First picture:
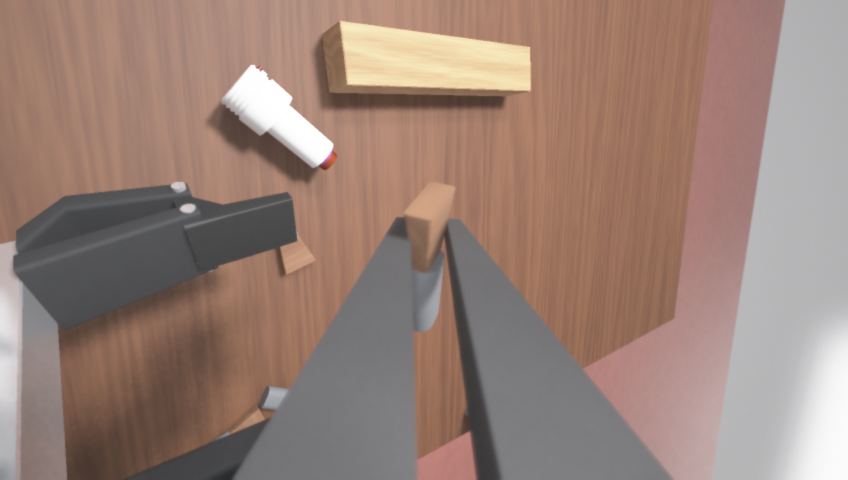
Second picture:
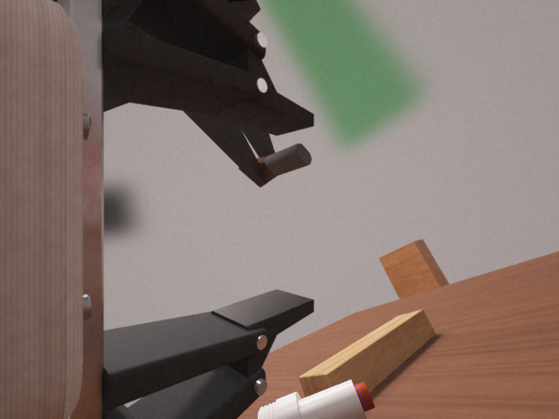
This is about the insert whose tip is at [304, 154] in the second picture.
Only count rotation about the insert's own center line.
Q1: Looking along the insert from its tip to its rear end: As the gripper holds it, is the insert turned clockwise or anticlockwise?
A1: anticlockwise
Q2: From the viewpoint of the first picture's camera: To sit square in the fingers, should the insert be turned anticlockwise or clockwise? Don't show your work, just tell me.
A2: anticlockwise
